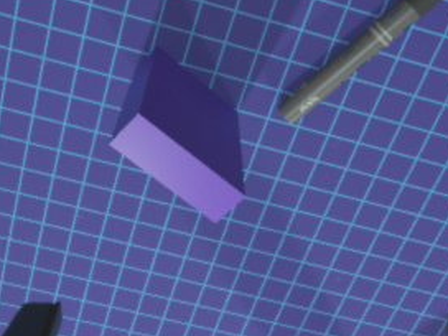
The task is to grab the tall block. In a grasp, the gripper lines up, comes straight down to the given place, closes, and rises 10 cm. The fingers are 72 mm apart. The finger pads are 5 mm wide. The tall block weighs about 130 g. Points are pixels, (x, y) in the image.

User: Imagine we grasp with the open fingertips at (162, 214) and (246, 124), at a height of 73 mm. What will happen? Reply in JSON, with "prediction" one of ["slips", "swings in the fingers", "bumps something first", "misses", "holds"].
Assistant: {"prediction": "holds"}
